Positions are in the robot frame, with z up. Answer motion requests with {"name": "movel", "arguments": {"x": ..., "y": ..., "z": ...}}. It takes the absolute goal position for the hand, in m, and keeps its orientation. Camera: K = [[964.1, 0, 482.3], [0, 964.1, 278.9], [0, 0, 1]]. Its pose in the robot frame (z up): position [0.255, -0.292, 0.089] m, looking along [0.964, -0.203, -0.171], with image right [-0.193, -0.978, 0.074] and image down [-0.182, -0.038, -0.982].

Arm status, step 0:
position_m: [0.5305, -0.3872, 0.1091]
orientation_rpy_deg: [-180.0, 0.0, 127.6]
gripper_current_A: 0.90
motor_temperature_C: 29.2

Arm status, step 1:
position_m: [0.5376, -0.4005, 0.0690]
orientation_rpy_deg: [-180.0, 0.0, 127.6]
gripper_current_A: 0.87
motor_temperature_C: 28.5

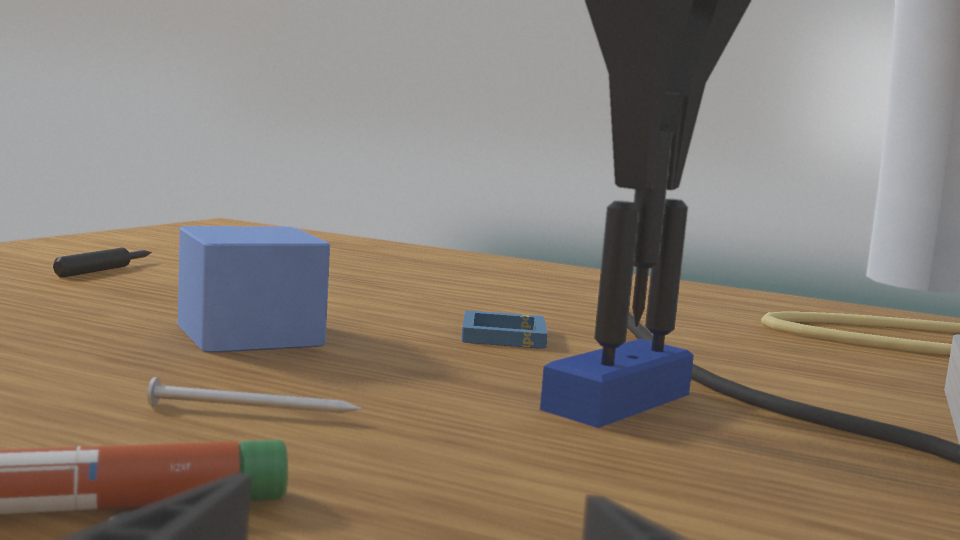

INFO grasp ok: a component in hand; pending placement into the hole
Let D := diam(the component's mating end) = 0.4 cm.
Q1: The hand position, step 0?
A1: [0.5305, -0.3872, 0.1091]
